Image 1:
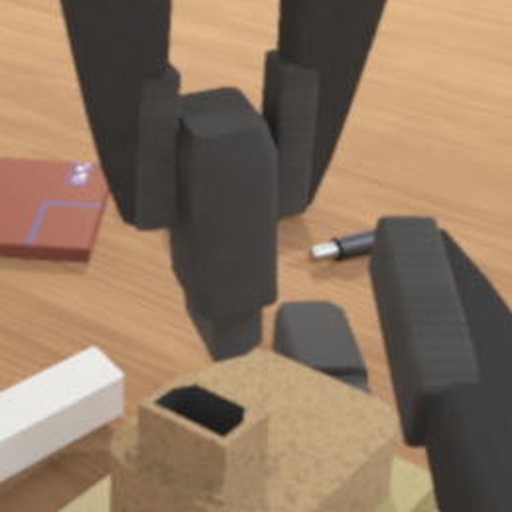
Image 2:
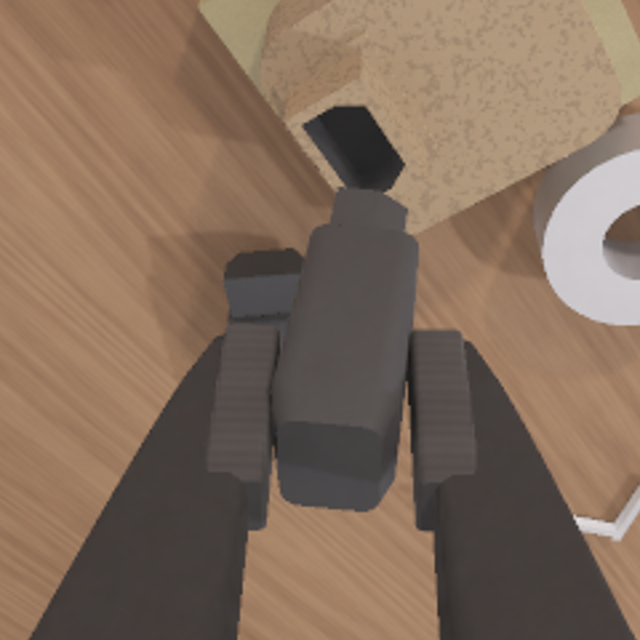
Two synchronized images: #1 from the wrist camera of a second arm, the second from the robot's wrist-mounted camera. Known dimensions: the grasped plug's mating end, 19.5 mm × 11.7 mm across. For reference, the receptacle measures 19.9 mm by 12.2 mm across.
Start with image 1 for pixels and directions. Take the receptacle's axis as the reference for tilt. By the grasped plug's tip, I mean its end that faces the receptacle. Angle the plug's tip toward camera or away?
toward

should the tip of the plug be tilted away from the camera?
no

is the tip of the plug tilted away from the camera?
yes

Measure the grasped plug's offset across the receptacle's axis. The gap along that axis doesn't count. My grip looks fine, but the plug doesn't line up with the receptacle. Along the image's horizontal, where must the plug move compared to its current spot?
To the left of it.

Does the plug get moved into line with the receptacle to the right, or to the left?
left

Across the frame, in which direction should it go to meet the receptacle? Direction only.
left

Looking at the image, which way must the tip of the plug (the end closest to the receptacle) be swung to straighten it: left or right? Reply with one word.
left

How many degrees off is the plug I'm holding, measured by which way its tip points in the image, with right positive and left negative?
4.6°

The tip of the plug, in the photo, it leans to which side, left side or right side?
right

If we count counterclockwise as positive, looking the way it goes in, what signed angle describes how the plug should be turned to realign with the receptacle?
33.9°

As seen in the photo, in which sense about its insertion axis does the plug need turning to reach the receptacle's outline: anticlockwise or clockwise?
anticlockwise

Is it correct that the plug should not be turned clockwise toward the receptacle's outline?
Yes

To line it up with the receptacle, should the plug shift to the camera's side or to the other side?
the other side

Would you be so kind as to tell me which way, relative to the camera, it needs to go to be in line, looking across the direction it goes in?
Away from the camera
